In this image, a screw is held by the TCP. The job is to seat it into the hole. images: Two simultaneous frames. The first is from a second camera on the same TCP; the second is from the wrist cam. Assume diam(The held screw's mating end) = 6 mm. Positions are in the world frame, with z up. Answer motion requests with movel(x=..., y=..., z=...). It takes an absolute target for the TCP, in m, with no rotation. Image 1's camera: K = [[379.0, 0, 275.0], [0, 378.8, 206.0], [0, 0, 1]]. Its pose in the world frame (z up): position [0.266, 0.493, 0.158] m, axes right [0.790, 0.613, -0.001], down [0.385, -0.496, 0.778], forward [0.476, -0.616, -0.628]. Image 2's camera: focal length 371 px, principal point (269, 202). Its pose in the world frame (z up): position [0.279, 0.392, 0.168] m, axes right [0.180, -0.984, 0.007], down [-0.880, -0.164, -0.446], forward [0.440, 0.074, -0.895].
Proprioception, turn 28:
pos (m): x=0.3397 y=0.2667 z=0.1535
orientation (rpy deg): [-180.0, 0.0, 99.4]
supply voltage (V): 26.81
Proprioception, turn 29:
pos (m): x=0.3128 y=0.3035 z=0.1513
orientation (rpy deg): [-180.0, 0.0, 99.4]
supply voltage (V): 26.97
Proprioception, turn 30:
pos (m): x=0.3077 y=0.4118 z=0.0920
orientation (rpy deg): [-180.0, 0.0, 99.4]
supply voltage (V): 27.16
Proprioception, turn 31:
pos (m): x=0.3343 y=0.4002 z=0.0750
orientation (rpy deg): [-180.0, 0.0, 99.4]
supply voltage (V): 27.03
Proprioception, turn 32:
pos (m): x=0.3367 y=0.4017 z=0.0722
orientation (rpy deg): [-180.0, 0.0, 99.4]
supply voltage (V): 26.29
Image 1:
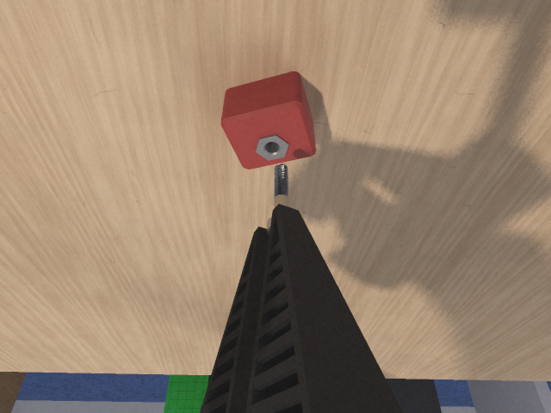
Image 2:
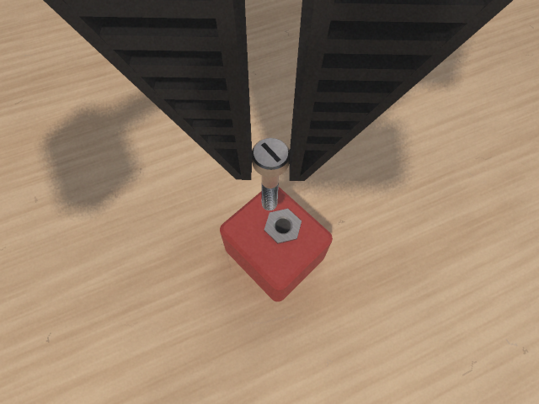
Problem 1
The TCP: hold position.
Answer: movel(x=0.3367, y=0.4017, z=0.0722)
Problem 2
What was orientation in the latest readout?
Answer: [-180.0, 0.0, 99.4]
